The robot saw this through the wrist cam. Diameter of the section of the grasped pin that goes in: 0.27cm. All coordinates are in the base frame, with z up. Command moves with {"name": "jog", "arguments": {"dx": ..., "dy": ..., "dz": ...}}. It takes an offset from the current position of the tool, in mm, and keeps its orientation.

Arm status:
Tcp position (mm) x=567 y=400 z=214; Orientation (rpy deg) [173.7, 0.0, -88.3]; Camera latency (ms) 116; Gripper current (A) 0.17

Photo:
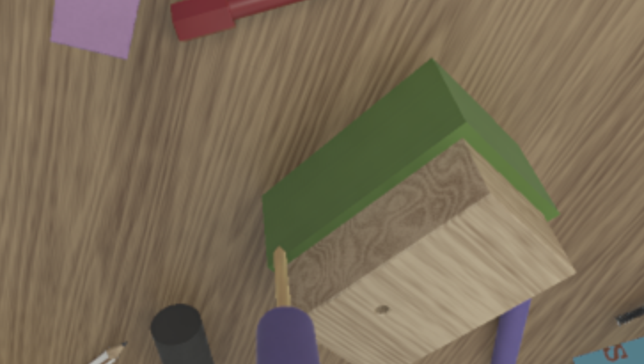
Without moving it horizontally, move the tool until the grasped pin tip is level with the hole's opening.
{"name": "jog", "arguments": {"dx": 0, "dy": 0, "dz": -18}}
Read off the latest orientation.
[173.7, 0.0, -88.3]
